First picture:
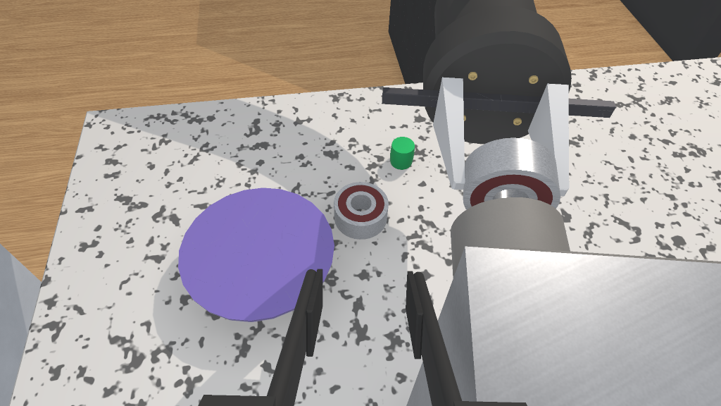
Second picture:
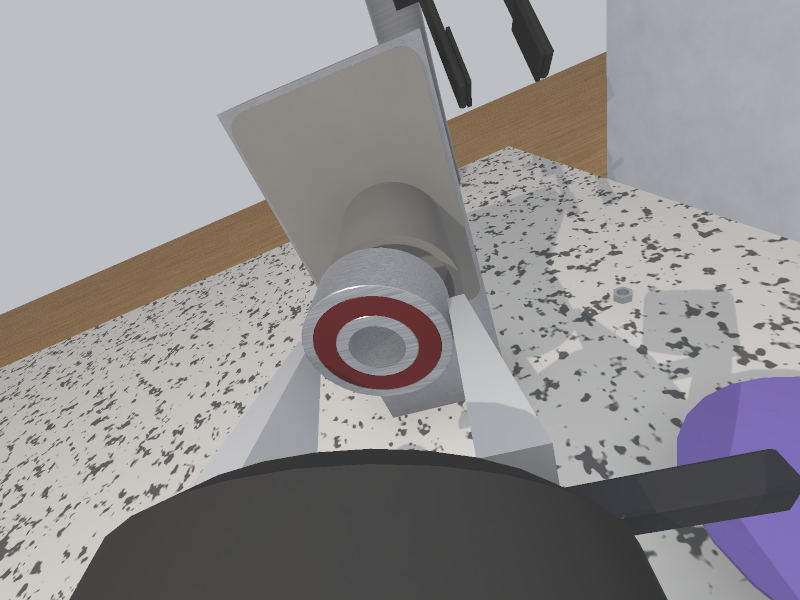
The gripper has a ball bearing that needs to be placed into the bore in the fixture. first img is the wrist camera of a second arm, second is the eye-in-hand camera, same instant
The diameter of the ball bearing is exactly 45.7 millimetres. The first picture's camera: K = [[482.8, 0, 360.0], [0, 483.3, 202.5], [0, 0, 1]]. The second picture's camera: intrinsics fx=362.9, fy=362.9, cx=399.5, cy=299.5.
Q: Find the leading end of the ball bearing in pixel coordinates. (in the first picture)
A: x=510, y=200
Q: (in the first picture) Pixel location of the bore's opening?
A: x=505, y=230
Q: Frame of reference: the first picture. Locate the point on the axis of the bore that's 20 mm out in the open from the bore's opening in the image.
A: x=501, y=198
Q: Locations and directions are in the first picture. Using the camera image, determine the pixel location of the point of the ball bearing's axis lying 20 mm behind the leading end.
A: x=508, y=169
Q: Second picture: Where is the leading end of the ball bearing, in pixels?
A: x=382, y=306
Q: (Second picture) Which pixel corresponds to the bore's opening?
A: x=394, y=298
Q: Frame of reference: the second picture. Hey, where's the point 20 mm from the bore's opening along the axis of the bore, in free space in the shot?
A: x=395, y=332
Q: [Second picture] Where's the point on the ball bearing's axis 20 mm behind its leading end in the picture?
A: x=377, y=346
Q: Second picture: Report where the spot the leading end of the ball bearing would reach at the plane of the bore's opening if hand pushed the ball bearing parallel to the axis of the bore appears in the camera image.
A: x=383, y=285
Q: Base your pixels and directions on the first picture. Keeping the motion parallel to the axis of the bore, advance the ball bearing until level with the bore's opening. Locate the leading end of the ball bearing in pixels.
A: x=513, y=222
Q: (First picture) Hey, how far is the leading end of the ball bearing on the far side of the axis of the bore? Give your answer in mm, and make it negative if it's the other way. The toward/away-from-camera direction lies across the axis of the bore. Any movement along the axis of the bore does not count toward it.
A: -6.2
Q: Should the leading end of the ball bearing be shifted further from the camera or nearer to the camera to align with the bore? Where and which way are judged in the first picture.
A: further
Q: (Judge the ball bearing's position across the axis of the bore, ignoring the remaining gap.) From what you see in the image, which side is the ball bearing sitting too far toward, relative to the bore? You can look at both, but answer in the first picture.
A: The right
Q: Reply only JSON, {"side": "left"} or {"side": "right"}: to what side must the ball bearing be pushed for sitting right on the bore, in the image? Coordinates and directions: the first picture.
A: {"side": "left"}
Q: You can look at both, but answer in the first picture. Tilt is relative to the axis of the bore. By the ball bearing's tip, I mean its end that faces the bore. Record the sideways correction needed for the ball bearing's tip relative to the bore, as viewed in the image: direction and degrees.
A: Right, 4.3°
